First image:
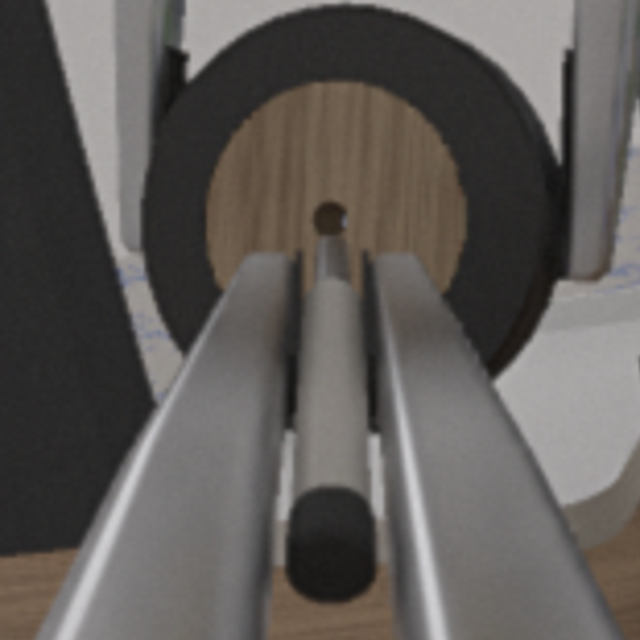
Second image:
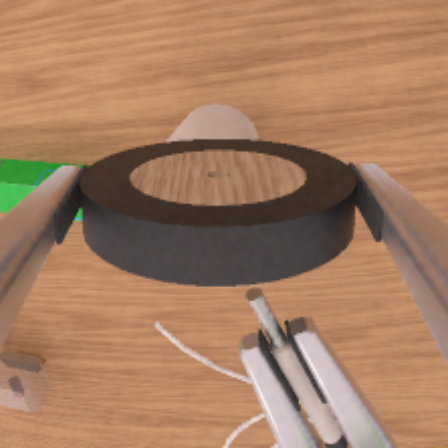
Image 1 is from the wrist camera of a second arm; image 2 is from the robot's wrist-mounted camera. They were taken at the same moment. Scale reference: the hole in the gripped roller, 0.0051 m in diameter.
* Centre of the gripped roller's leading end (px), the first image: [330, 219]
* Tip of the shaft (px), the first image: [332, 251]
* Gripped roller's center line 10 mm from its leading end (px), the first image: [356, 221]
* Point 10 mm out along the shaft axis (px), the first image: [332, 227]
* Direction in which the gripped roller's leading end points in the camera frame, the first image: [-0.38, -0.17, -0.91]
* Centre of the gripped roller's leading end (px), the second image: [218, 227]
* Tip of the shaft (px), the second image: [253, 293]
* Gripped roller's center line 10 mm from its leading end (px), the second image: [218, 184]
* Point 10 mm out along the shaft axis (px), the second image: [238, 265]
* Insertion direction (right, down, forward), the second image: [0.38, 0.82, 0.43]
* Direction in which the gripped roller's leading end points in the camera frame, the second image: [0.01, 0.99, 0.17]
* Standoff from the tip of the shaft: 0.0208 m
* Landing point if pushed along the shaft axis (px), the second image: [251, 288]
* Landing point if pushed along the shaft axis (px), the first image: [329, 267]
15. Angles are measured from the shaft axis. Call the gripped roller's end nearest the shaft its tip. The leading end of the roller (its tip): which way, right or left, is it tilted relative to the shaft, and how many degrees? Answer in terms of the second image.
Left, 25°
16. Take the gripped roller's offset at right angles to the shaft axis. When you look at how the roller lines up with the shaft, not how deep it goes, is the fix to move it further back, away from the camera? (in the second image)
No
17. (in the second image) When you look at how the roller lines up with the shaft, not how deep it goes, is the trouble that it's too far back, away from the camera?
Yes
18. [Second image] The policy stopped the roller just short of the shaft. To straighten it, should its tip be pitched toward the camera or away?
Its tip should be pitched away from the camera.
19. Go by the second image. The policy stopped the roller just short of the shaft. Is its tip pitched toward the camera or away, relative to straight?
Its tip is pitched toward the camera.
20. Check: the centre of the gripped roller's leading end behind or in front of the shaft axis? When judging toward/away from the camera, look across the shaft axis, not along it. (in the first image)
Behind
